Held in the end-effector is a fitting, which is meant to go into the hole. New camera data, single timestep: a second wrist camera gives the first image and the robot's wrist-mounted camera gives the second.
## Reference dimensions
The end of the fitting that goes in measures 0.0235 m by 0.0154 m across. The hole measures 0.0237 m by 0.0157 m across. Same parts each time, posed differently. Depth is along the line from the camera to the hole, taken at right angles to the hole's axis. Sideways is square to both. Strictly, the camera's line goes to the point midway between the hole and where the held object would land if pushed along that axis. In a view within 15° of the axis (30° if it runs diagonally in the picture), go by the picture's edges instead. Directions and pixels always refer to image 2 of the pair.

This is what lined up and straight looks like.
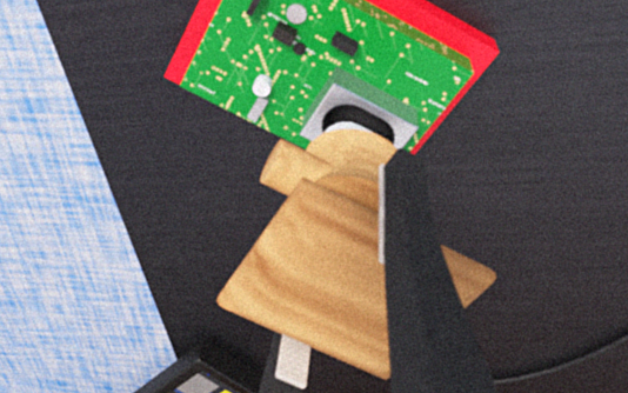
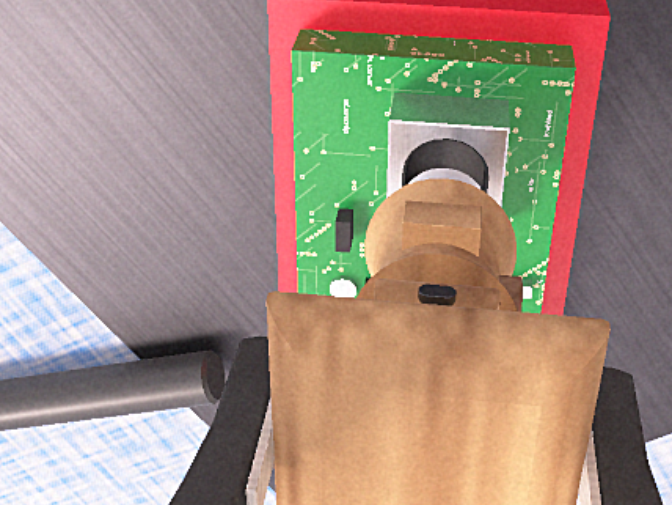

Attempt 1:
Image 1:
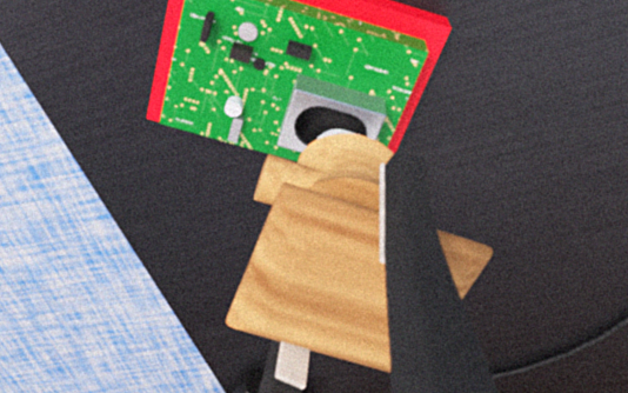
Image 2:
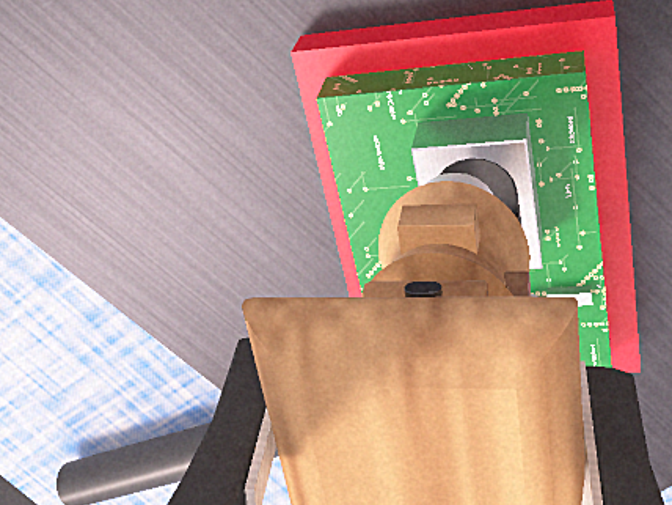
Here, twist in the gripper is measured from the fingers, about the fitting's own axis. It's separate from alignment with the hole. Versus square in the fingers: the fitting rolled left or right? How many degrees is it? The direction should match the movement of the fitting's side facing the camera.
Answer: left, 9.2 deg

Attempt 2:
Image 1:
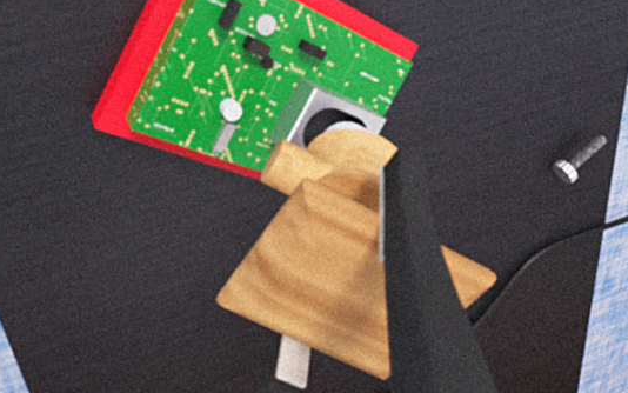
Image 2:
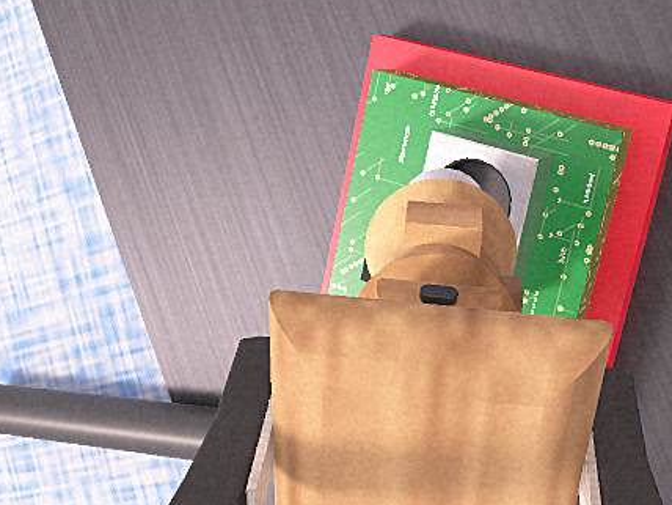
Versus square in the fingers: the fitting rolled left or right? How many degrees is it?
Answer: right, 0.7 deg

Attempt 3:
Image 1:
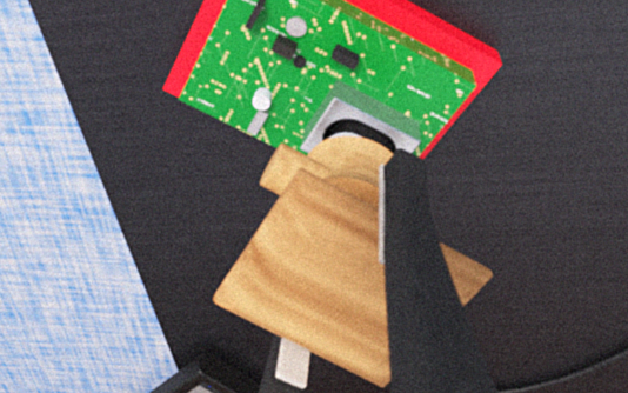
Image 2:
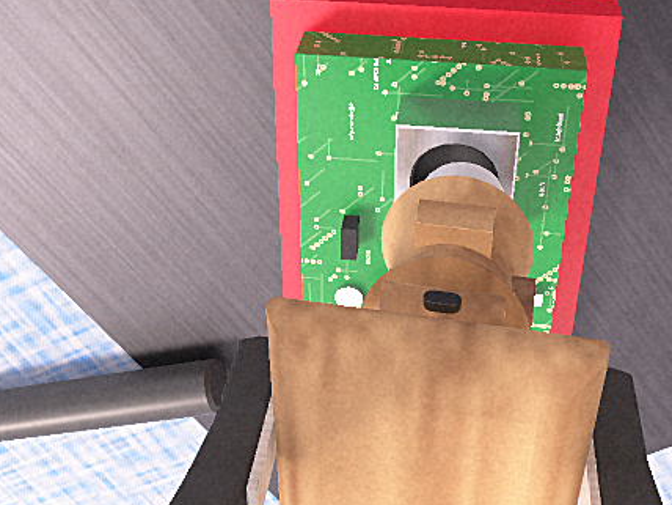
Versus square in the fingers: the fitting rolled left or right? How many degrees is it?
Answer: left, 0.1 deg

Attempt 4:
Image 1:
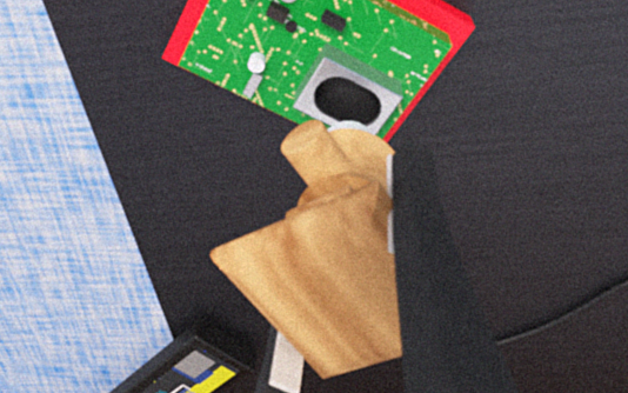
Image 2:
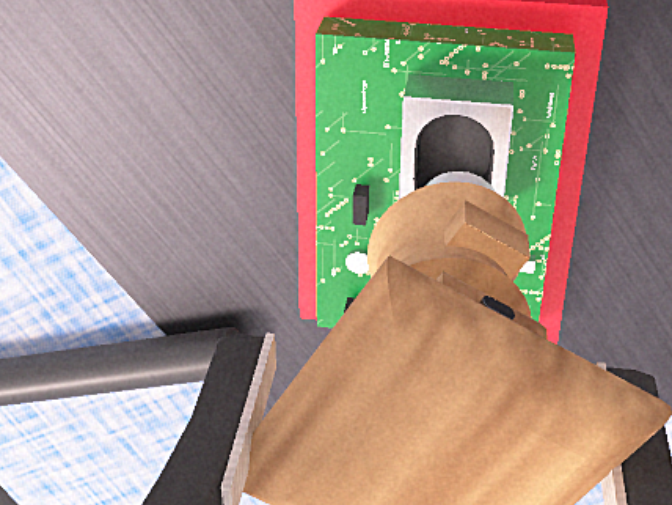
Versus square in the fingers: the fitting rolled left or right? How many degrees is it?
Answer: right, 28.8 deg

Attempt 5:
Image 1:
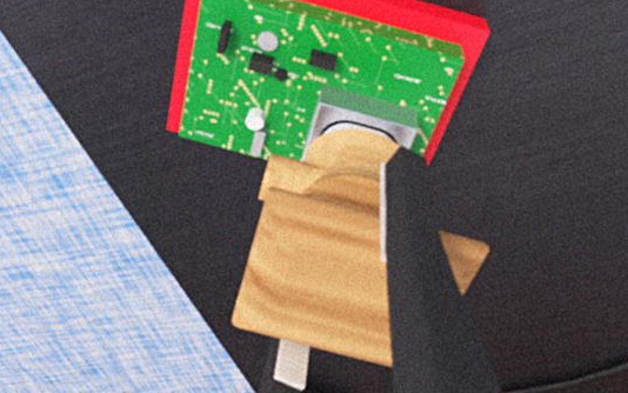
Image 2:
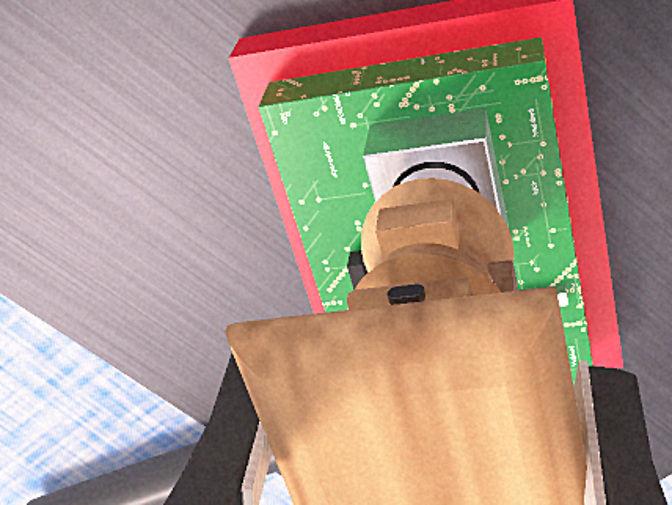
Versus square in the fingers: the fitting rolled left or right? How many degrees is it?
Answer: left, 14.3 deg
